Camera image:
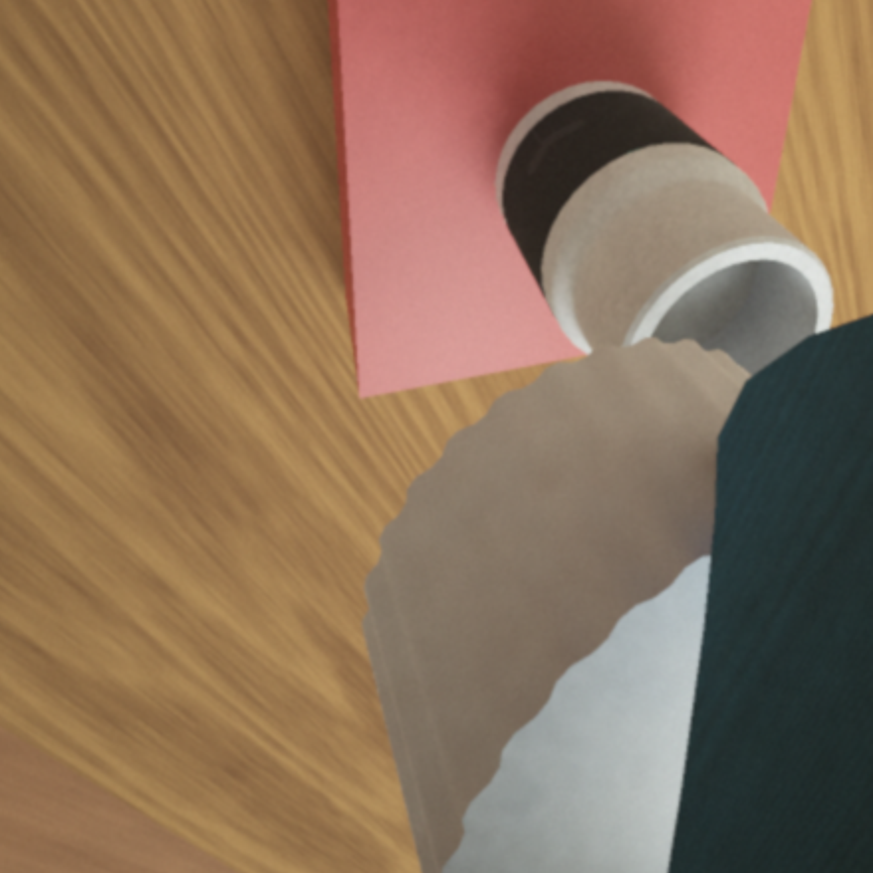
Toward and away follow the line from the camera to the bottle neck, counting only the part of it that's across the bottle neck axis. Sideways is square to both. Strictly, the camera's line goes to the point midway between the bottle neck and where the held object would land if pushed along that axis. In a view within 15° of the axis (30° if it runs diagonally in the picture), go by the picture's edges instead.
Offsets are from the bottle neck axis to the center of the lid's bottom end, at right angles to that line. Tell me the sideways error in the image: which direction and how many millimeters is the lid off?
Left, 18 mm
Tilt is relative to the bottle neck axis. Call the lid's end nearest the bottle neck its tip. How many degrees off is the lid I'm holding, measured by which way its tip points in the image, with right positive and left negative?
-7°
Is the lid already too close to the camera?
Yes
